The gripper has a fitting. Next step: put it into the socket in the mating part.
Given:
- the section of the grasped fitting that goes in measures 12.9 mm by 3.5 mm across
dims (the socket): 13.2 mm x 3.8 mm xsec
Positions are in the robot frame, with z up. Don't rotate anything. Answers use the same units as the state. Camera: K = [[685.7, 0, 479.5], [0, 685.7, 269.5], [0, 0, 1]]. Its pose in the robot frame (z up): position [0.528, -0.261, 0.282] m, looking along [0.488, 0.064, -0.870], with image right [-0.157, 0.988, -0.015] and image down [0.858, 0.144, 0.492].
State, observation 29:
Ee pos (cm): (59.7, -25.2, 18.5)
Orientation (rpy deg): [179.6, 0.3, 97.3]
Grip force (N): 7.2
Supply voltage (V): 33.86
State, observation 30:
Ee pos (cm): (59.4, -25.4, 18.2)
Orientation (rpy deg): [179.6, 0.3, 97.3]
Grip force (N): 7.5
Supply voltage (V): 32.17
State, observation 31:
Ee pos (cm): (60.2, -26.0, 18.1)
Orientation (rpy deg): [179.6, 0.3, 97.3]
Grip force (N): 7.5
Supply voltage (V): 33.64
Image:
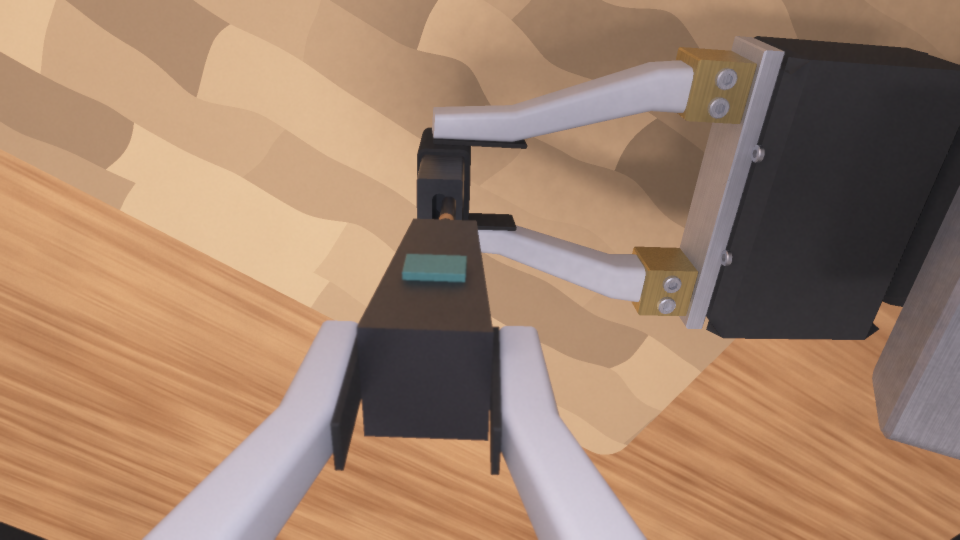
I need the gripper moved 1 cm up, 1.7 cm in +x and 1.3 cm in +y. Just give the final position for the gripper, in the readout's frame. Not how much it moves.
(61.9, -24.7, 19.1)
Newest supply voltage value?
33.64 V
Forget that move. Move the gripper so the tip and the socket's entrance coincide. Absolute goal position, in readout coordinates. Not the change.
(60.5, -26.2, 17.5)
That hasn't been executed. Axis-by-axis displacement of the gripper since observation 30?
(0.8, -0.6, -0.1)
